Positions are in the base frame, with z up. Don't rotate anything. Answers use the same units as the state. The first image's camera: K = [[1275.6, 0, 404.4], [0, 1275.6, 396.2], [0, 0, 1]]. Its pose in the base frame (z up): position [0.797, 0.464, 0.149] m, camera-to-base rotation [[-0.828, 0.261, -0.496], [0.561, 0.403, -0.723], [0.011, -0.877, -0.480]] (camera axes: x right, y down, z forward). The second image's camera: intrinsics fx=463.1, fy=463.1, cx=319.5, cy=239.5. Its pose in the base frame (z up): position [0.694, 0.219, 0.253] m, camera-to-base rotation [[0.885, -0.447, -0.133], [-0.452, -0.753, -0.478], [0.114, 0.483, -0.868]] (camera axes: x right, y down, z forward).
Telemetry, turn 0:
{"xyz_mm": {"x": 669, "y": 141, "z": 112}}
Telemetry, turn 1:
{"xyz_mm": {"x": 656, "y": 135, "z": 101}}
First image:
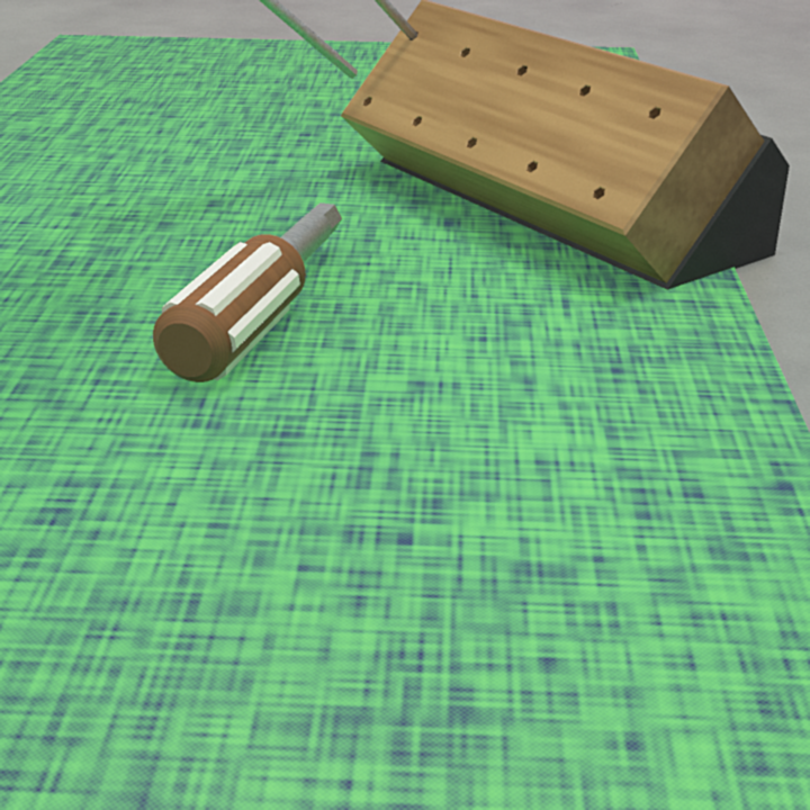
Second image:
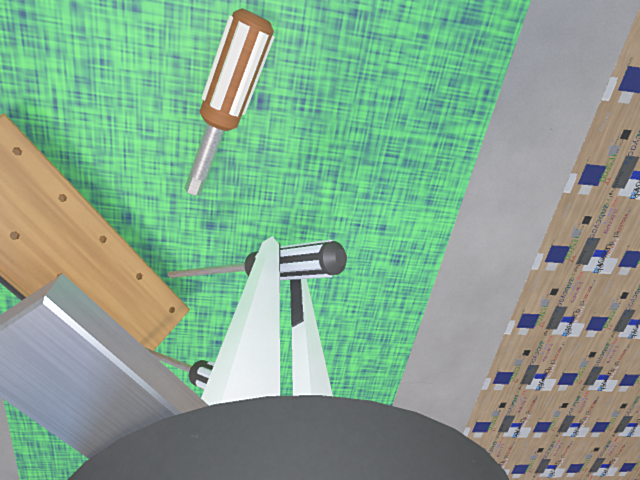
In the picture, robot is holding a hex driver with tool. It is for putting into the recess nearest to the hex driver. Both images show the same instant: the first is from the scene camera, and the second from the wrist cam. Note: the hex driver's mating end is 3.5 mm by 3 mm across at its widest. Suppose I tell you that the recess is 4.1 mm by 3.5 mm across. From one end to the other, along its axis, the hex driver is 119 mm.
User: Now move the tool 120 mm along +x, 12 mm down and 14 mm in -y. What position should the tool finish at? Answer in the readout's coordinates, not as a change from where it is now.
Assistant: {"x": 776, "y": 121, "z": 89}

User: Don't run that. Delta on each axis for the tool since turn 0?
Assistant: {"x": -13, "y": -6, "z": -11}
